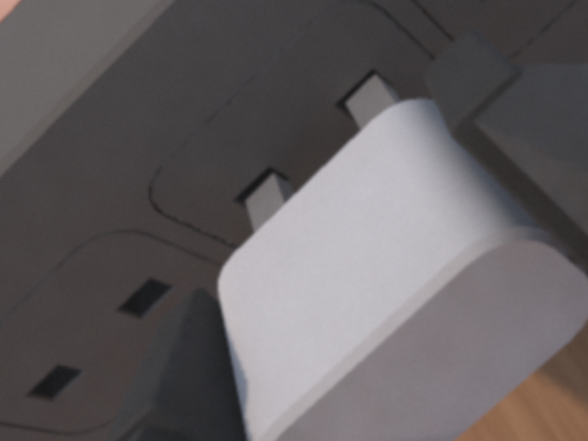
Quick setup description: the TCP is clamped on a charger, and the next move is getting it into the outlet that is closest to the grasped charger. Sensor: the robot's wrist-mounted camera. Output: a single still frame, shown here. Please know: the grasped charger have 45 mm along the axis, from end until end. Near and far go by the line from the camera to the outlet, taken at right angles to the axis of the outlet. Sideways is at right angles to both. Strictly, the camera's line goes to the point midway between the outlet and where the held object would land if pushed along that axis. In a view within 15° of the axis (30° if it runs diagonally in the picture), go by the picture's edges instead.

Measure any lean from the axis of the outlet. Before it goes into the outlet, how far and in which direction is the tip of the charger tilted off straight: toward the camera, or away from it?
11° away from the camera

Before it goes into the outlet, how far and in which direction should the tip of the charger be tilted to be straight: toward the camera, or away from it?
11° toward the camera

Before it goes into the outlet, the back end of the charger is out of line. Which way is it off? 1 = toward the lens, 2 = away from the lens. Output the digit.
1

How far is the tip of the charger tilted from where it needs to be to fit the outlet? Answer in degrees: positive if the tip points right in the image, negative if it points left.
+3°

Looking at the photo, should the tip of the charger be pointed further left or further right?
It should be pointed further left.

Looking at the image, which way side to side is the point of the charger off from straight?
Right
